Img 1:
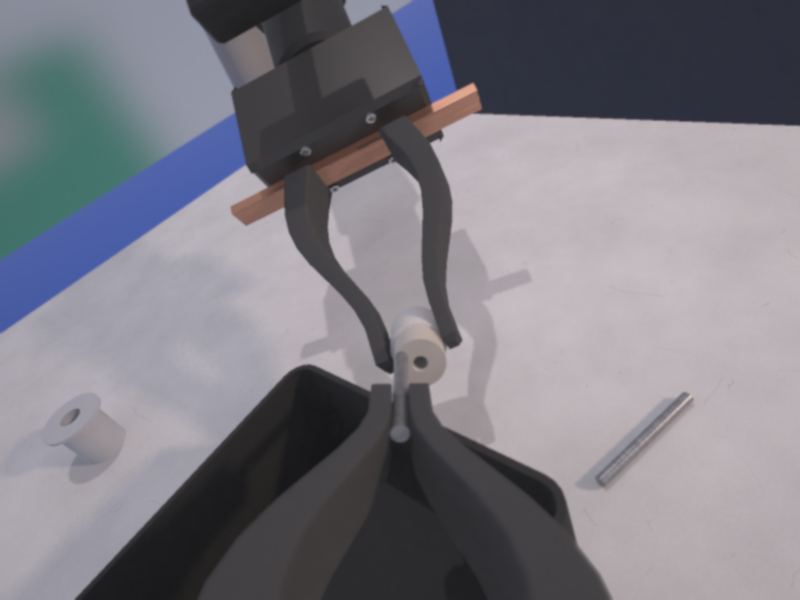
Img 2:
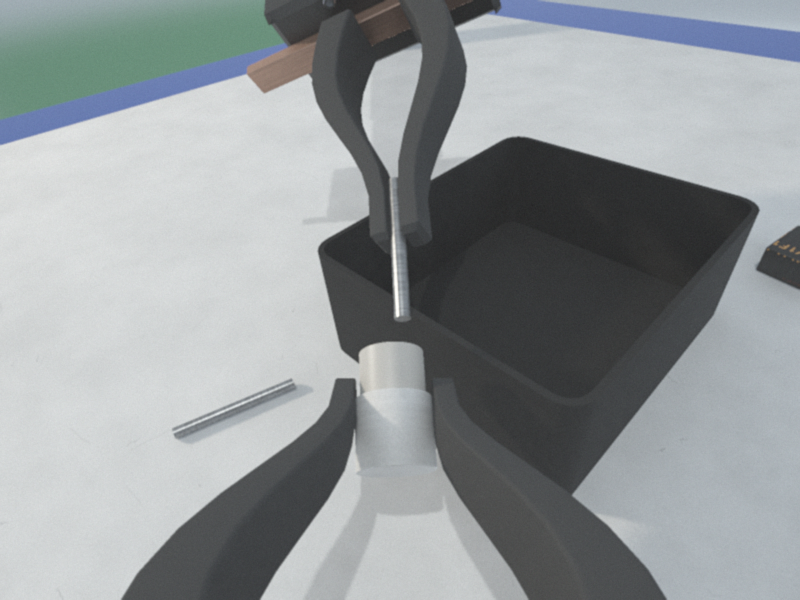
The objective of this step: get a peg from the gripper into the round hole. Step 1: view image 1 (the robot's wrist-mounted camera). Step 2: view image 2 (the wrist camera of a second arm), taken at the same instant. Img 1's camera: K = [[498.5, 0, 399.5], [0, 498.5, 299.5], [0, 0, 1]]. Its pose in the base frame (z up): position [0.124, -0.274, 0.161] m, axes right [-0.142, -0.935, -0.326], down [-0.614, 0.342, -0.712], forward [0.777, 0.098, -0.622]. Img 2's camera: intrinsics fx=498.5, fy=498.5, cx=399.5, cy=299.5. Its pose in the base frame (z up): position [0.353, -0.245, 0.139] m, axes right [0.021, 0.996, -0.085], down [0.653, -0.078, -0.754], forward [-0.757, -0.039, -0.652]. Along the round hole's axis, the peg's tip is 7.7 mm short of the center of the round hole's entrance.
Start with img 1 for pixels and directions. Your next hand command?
Move the peg 6.5 mm right and 6.2 mm away from the camera. Then slide it straight in.
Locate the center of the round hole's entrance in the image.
(420, 363)
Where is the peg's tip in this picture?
(401, 357)
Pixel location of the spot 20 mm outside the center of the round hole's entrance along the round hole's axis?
(423, 388)
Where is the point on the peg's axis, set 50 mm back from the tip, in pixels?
(400, 433)
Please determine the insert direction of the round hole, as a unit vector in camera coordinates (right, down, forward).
[-0.01, -0.29, 0.96]
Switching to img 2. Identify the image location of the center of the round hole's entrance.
(391, 353)
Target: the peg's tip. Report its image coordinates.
(402, 318)
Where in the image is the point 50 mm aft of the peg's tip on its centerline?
(395, 181)
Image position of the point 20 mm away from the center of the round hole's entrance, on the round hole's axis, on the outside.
(388, 294)
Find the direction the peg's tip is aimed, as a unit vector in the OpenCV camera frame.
[0.05, 0.91, -0.42]
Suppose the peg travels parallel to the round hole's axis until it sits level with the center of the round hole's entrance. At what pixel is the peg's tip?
(404, 343)
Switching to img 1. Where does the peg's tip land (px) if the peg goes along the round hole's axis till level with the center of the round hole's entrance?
(401, 348)
